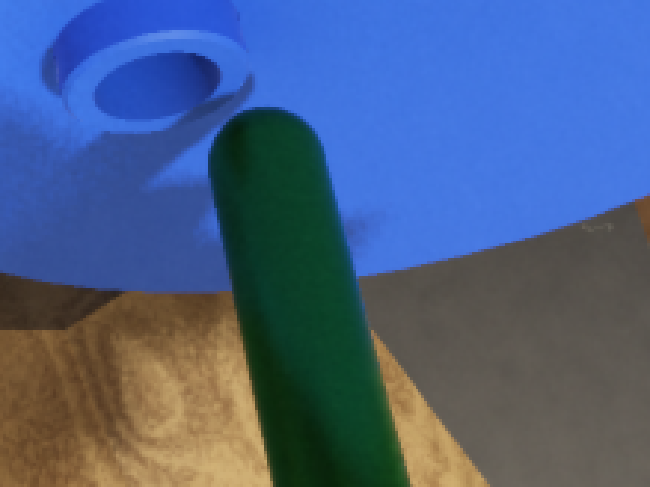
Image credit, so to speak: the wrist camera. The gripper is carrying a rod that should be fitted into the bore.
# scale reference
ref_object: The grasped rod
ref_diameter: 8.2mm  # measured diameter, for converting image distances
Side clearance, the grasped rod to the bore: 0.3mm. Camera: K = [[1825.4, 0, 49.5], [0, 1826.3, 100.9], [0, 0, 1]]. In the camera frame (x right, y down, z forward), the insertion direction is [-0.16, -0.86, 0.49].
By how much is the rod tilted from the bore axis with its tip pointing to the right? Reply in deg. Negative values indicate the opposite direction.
0.9
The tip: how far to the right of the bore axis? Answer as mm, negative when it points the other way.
6.2
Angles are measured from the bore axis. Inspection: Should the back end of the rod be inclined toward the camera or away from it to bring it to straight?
The back end should be inclined 8.8° away from the camera.
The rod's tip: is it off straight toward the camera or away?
Away, by 8.8°.
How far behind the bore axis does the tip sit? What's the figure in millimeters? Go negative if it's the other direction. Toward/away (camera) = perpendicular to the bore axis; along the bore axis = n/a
5.4
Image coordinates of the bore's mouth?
(157, 87)
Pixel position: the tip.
(255, 119)
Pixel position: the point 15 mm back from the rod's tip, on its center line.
(297, 298)
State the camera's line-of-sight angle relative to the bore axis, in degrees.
60.6
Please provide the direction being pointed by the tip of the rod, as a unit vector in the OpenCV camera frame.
[-0.11, -0.78, 0.62]
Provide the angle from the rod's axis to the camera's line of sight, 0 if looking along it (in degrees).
53.5
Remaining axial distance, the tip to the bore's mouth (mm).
1.3 mm
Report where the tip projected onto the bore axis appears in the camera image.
(161, 103)
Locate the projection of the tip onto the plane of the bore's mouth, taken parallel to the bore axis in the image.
(252, 103)
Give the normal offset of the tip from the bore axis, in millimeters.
8.2
